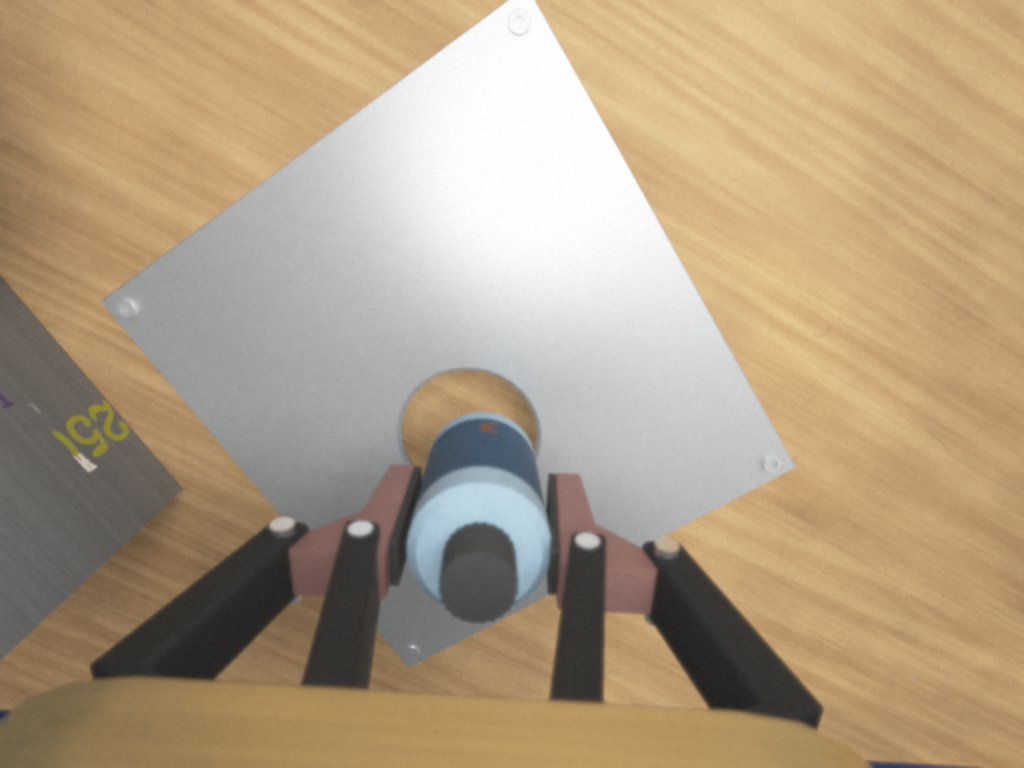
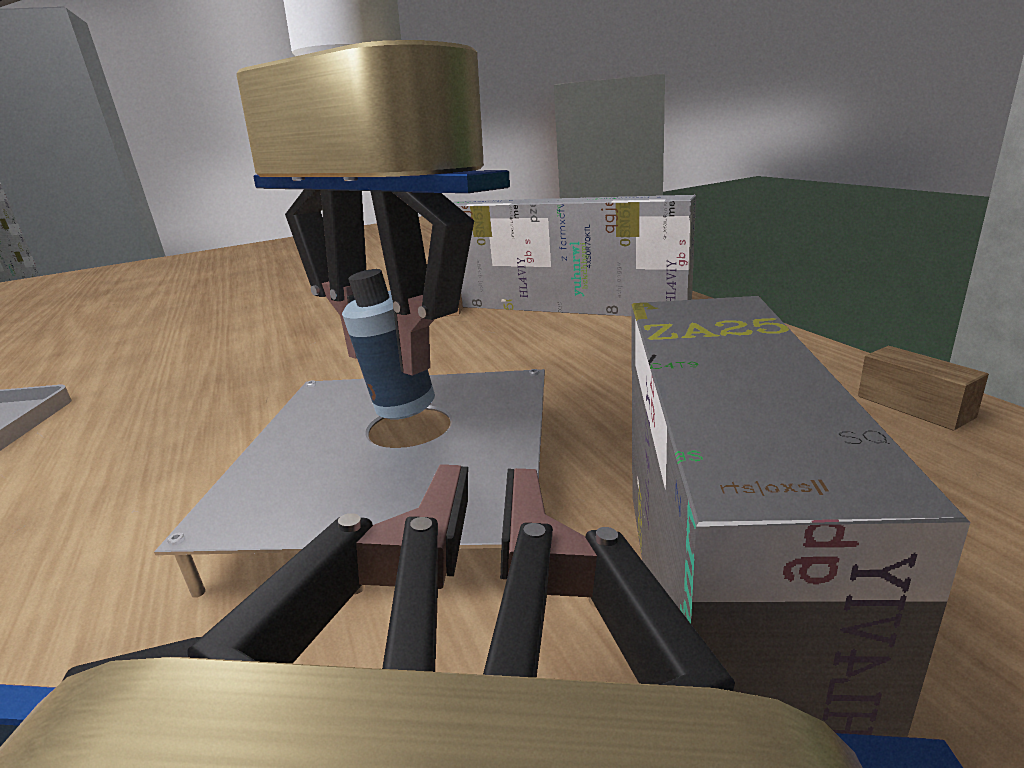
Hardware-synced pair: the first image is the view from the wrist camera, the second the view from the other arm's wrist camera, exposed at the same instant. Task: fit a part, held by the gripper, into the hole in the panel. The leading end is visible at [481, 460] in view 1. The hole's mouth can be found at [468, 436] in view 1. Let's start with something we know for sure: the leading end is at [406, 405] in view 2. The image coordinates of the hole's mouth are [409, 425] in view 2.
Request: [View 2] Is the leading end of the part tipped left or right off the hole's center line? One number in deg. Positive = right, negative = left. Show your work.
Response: Leading end at [406, 405]
50 mm back along its center line: [375, 306]
If it were straight, that would be at [387, 303]
The difference has a component of 12.6 px left
At about 2.34 px/mm, that's 12.6 / 2.34 = 5.4 mm
Its rear end leans asin(5.4 / 50) = 6° that way, so its leading end points right
Final answer: 6

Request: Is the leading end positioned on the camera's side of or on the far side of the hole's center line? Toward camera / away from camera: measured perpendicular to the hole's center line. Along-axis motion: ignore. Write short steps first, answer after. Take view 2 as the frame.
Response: View 2: leading end at [406, 405], hole at [409, 425]
View 1: leading end at [481, 460], hole at [468, 436]
Let g be the gap along the axis, d the offset away from view 2's camera, and s the offset to the right in view 2
s ≈ 0.3 mm
In view 2 it looks 9.3 mm out along the axis: 0.89 g + 0.46 d = 9.3
In view 1 it looks 4.9 mm across the axis (right is positive): 0.9 d - 0.44 s = 4.9
Solving: g = 7.6 mm, d = 5.6 mm
Final answer: Far side

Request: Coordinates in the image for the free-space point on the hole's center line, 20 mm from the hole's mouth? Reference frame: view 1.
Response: [461, 467]

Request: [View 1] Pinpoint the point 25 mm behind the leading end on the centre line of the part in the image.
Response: [480, 497]

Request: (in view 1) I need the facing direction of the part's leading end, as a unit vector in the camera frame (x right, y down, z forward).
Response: [-0.03, -0.24, 0.97]

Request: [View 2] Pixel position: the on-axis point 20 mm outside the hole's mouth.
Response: [402, 386]

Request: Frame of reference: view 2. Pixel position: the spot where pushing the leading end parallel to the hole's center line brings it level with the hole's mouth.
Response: [408, 419]

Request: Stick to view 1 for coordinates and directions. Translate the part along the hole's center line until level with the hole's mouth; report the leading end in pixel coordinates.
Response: [483, 449]

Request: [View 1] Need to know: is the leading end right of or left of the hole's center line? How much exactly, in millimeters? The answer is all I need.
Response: 4.8 mm right

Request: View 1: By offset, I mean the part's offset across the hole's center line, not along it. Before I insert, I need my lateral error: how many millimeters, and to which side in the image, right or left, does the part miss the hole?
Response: 4.8 mm, right

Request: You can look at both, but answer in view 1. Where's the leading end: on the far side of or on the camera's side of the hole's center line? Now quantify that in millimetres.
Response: 2.9 mm to the far side

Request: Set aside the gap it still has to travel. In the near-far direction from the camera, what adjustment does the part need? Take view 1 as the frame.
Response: Move it nearer the camera.
